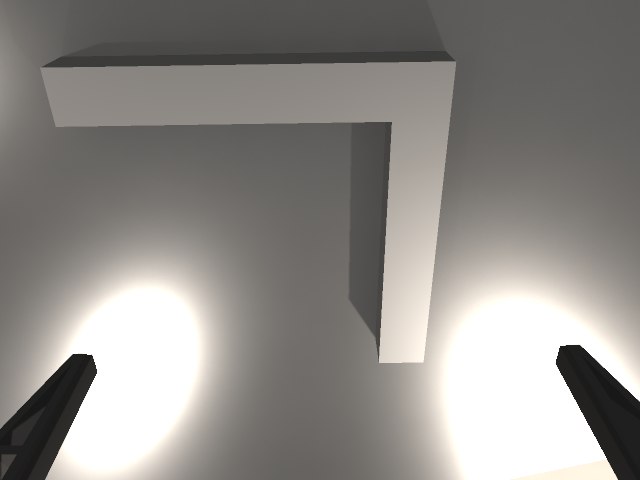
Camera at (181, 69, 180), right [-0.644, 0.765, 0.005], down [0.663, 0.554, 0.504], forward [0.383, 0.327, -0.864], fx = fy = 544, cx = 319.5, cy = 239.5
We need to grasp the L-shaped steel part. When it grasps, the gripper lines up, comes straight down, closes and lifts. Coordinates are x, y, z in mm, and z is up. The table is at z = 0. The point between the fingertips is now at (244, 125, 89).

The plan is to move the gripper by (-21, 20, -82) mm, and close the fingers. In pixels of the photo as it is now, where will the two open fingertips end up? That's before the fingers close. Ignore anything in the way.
(258, 194) and (552, 188)

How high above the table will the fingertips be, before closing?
7 mm

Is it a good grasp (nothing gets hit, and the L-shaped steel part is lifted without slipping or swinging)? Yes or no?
Yes

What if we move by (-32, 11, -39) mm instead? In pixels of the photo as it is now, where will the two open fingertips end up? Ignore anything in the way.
(239, 213) and (622, 205)

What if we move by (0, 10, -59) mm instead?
(188, 249) and (506, 243)
